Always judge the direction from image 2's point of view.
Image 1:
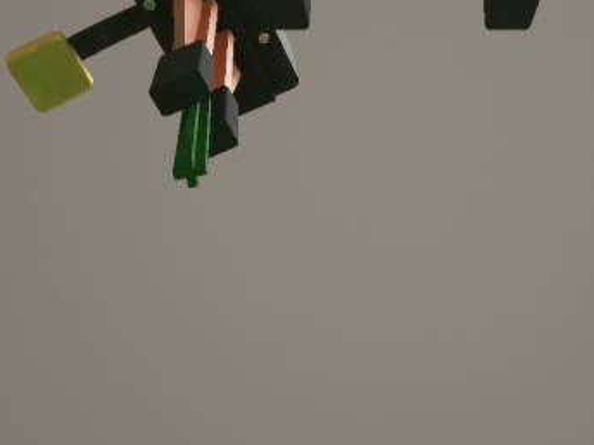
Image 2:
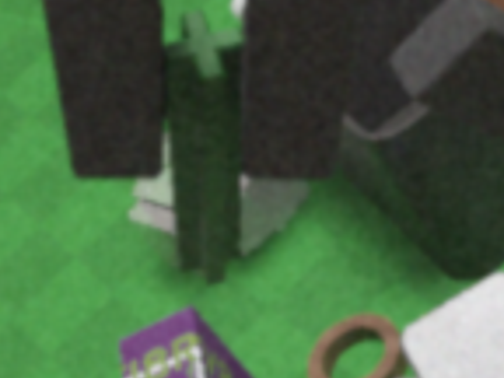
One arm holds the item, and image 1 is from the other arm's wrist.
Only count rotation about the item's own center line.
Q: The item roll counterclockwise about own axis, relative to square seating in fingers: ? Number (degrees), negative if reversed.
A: +15.5

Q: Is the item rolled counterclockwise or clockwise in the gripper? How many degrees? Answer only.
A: counterclockwise, 15.5 degrees
